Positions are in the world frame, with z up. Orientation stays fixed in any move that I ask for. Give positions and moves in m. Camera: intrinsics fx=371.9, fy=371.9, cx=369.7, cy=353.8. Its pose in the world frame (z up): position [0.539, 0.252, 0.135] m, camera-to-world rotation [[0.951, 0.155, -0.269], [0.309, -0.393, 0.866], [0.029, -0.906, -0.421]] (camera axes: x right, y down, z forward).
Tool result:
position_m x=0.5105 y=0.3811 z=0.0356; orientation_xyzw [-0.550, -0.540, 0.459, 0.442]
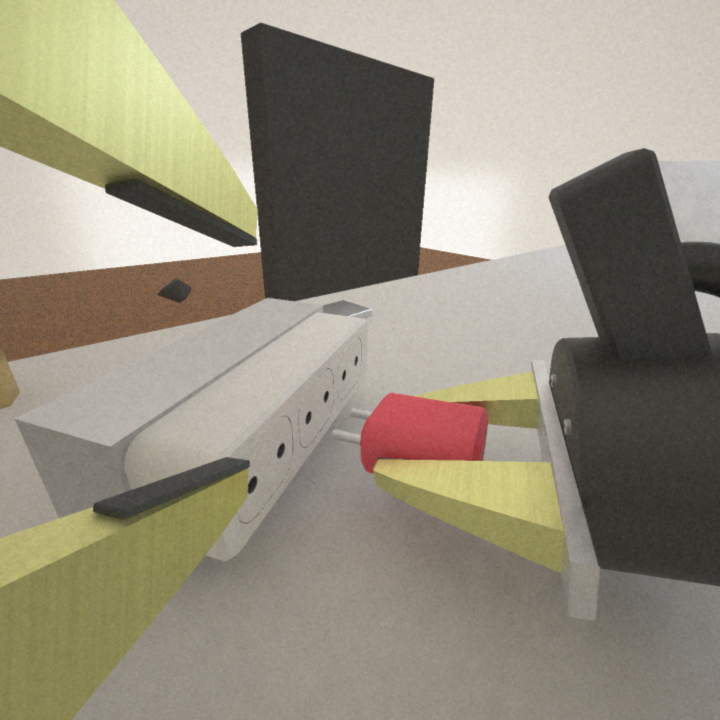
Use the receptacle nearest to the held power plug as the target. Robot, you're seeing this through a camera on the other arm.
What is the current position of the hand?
x=0.5105 y=0.3811 z=0.0356

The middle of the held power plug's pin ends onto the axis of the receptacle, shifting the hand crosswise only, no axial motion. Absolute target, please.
x=0.5105 y=0.3818 z=0.0408

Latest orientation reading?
[-0.550, -0.540, 0.459, 0.442]
